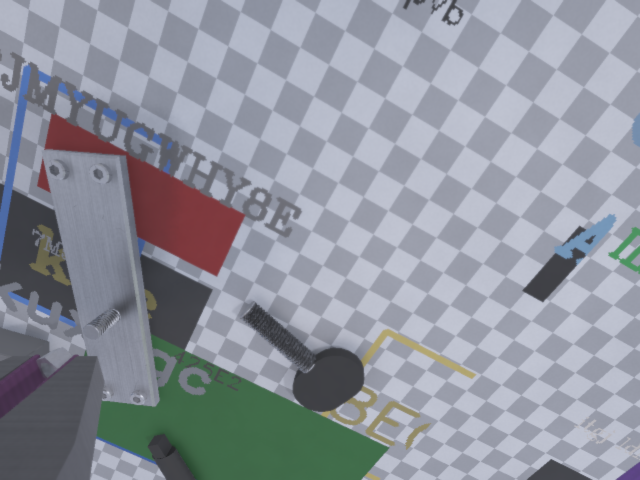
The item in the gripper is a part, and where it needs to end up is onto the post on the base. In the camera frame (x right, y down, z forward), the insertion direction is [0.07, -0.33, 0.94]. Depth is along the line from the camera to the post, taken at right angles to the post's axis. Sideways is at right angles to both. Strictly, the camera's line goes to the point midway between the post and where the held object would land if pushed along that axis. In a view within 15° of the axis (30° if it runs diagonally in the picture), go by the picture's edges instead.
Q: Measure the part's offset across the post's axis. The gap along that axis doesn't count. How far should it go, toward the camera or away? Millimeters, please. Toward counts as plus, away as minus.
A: +2.3 mm

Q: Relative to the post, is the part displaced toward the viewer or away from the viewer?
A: Away from the viewer

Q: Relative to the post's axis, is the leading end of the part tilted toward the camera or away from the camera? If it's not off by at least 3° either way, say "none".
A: toward
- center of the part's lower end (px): [67, 360]
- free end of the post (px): [90, 332]
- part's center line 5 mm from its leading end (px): [50, 372]
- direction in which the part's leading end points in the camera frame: [0.31, -0.34, 0.89]

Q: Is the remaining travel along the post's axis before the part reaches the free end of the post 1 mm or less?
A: no
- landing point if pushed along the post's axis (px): [92, 341]
